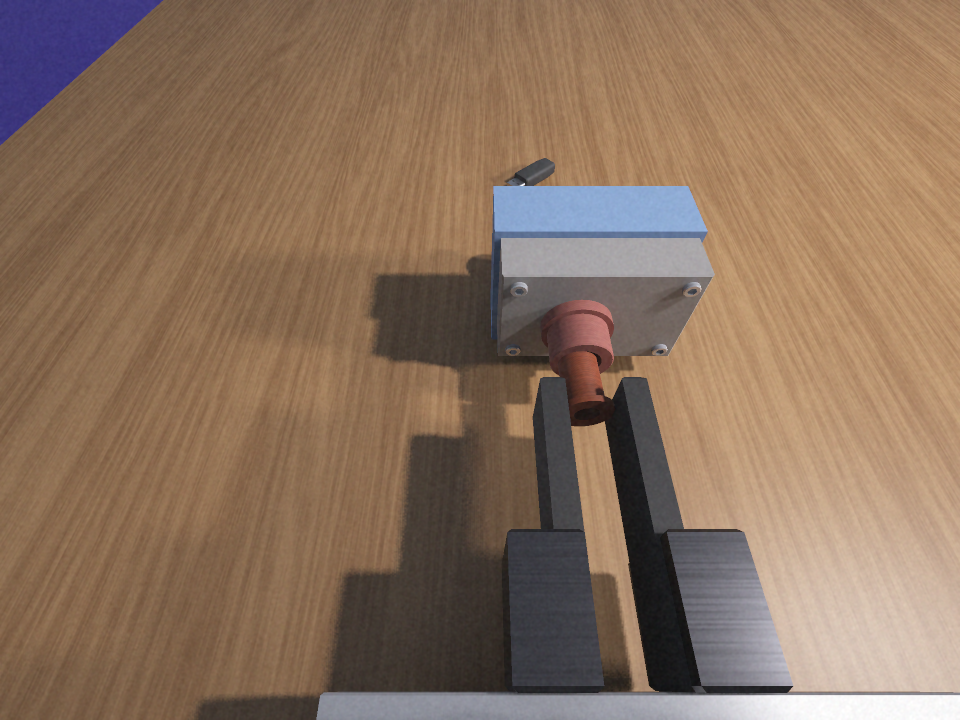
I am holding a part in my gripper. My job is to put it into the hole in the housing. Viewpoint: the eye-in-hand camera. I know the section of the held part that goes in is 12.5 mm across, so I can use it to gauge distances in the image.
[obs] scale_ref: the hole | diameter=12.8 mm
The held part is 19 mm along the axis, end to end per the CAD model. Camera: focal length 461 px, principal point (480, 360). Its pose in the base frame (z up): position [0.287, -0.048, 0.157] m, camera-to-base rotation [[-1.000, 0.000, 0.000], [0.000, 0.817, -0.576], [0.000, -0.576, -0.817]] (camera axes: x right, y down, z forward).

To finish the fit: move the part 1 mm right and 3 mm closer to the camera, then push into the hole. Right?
Not yet. That move goes the wrong way. Tilt the part's back end 2 degrees left, pivoting on its tip. Shift the part 1 mm right and 3 mm farther from the camera. Then guide it straight in.

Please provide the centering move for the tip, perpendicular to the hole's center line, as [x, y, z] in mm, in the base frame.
[-2.2, 0.0, -2.6]

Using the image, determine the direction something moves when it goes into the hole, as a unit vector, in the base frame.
[0.00, -1.00, 0.00]

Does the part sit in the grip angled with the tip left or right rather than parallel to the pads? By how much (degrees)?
left, 2 degrees

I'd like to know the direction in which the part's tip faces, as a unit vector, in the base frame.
[0.04, -1.00, 0.02]

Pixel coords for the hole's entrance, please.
(581, 363)

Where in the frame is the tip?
(577, 362)

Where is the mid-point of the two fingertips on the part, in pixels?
(585, 395)

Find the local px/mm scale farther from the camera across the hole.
1.7

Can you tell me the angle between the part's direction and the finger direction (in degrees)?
3 degrees

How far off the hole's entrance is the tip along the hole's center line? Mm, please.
2 mm

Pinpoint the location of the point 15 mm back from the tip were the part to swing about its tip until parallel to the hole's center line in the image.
(582, 402)

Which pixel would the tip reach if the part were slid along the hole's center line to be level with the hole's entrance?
(576, 358)
